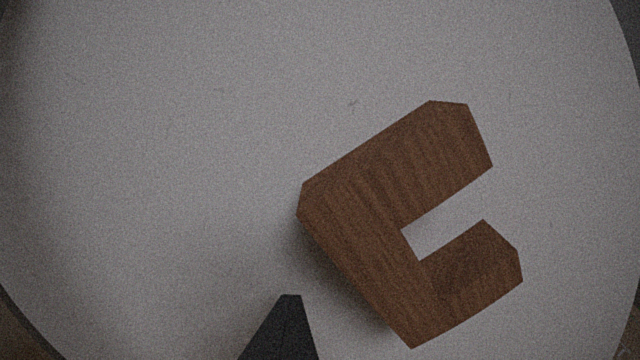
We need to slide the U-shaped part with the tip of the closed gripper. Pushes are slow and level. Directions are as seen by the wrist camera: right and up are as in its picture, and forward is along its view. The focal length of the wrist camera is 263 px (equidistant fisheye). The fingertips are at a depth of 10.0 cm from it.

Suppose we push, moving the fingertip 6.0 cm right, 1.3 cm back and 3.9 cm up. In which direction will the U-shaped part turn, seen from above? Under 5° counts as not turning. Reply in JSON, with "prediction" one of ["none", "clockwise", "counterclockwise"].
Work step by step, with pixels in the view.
The push goes from (292, 300) to (453, 207).
In the view, it goes mostly right.
The center of mass is at (416, 245).
The push's line passes above the center of mass.
Pushing right, above the center of mass, turns it clockwise.
Answer: {"prediction": "clockwise"}
